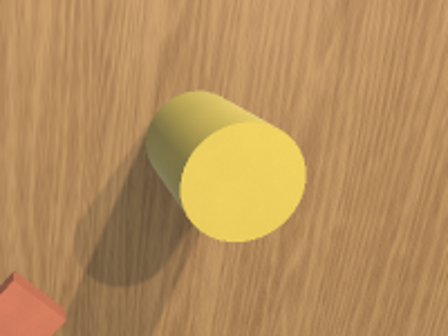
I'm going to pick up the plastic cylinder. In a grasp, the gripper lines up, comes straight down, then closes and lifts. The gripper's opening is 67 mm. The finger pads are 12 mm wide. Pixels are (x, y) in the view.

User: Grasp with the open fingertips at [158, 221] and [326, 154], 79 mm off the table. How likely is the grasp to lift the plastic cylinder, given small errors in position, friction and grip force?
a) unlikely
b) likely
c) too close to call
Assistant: c
